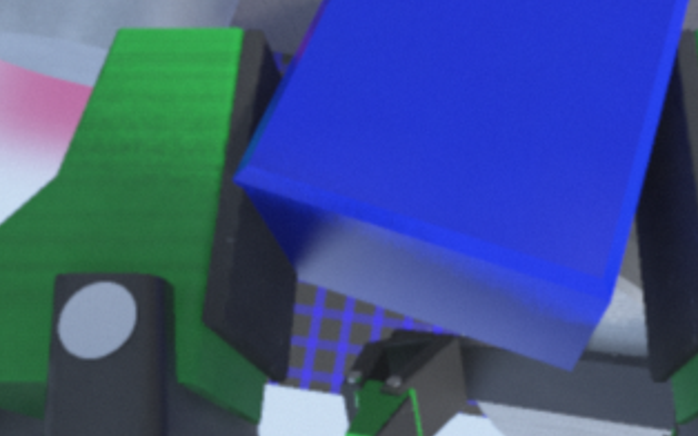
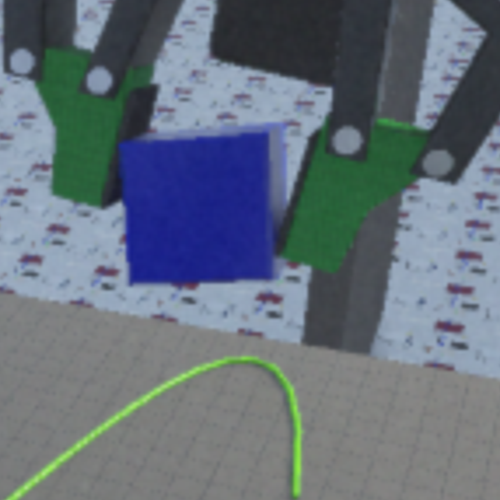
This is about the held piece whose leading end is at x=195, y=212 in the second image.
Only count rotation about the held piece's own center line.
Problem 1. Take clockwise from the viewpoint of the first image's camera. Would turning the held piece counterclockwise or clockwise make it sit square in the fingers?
Counterclockwise
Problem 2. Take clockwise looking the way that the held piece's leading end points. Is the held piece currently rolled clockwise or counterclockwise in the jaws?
Clockwise
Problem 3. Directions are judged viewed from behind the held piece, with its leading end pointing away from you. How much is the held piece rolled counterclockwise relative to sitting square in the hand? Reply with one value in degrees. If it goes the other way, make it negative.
-18.5
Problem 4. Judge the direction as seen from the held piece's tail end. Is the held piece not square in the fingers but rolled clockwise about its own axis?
Yes
